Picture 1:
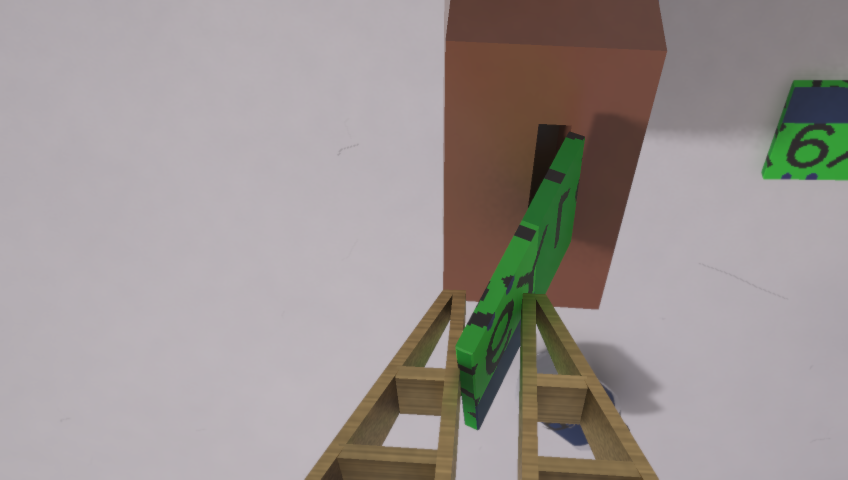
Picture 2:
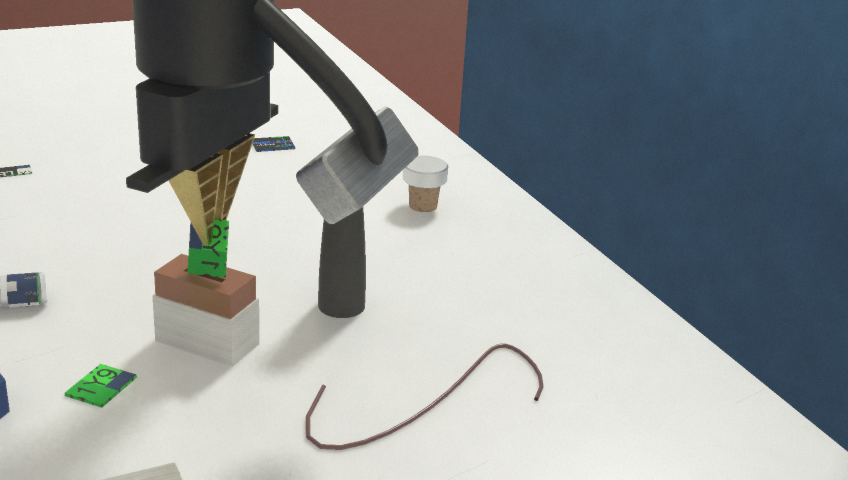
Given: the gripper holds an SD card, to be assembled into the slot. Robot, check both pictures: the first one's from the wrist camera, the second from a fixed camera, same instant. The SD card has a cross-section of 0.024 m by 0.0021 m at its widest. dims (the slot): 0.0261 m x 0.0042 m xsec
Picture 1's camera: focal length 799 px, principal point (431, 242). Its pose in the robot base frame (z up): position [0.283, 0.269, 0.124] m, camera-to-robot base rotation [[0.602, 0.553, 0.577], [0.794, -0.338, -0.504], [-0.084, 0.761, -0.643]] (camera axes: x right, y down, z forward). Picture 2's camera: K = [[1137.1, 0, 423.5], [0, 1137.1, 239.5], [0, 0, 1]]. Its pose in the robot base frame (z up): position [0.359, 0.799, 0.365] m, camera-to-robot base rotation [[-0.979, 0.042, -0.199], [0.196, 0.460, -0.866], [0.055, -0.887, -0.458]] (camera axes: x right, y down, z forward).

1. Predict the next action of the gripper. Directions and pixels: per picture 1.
Swing the SD card's back end 23 deg right and 7 deg to the near side, pivoting on its leading end. Move the SD card 4 mm left and 3 mm to the far side. Then slide it straight in.
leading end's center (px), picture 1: (570, 190)
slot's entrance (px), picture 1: (544, 195)
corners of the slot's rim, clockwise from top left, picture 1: (538, 123), (571, 125), (549, 255), (522, 253)
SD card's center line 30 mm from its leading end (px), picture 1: (475, 379)
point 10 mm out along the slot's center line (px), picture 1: (545, 250)
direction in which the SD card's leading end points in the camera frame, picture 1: [0.45, -0.77, 0.44]
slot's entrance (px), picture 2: (204, 275)
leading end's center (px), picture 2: (206, 275)
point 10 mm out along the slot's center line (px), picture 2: (203, 259)
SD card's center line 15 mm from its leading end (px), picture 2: (208, 248)
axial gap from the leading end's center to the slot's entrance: 2 mm
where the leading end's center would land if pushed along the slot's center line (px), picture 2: (206, 278)
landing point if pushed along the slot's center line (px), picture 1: (570, 178)

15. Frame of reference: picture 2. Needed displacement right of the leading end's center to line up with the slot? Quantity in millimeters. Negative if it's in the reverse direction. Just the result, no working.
-1

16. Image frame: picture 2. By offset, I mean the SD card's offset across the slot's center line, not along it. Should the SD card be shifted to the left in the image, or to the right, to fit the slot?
It should be shifted to the left.
